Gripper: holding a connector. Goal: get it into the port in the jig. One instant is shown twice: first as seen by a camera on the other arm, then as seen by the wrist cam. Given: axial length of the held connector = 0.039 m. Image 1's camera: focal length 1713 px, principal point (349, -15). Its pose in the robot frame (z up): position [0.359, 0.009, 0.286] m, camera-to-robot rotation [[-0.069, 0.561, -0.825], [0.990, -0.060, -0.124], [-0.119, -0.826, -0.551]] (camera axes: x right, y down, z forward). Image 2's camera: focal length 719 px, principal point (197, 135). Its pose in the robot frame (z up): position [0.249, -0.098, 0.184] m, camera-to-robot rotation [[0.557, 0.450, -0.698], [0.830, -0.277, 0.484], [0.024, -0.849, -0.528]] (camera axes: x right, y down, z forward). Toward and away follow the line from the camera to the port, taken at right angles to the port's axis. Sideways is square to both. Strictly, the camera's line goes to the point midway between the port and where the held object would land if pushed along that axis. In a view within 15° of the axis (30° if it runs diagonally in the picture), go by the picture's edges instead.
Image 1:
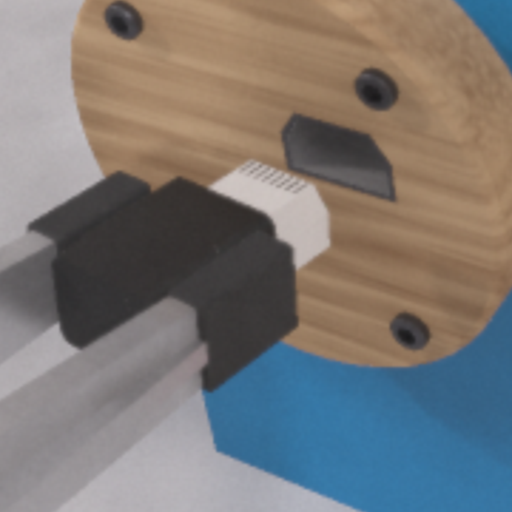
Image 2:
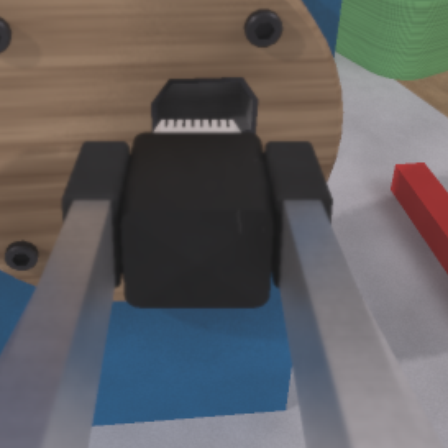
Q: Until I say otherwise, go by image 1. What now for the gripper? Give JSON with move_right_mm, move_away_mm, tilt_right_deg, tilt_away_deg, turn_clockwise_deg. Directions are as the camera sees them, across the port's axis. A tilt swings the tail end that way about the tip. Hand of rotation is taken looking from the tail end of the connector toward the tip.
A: {"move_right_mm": 1.5, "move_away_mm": -2.7, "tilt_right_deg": 11, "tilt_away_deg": 4, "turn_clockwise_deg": 1}
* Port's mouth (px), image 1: (336, 155)
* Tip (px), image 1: (284, 199)
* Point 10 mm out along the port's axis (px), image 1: (302, 193)
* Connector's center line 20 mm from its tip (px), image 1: (196, 259)
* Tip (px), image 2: (197, 144)
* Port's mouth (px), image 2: (205, 107)
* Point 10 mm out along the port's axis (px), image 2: (211, 135)
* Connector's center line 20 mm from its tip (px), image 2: (197, 195)
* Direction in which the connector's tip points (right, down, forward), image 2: [0.00, -0.38, 0.93]
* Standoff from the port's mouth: 11 mm
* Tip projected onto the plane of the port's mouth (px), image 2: (190, 113)
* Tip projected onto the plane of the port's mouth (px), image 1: (322, 156)
